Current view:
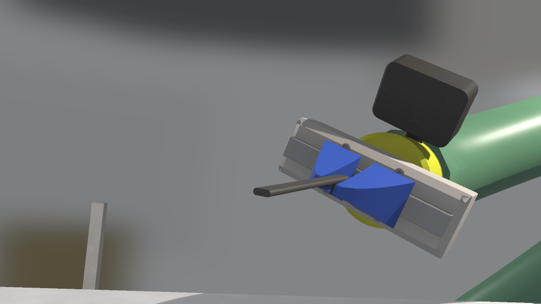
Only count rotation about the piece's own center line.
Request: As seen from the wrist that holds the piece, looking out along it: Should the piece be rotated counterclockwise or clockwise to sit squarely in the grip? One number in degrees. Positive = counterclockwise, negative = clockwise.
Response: 18
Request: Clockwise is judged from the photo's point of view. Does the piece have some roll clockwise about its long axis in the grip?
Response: no
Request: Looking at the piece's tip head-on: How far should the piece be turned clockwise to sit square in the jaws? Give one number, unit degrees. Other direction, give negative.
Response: 18
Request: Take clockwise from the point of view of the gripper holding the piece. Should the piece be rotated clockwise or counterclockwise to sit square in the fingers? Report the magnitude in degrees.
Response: counterclockwise, 18°
